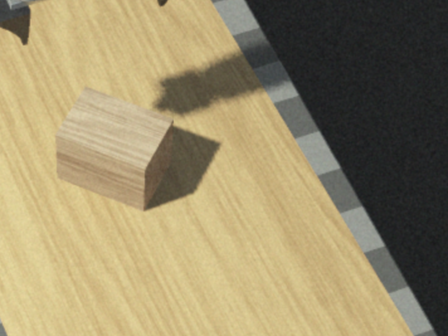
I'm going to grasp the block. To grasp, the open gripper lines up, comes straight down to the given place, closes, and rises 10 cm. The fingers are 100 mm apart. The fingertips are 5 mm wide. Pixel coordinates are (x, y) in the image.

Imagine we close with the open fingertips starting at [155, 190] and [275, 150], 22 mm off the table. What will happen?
A finger hits the block on the way in.
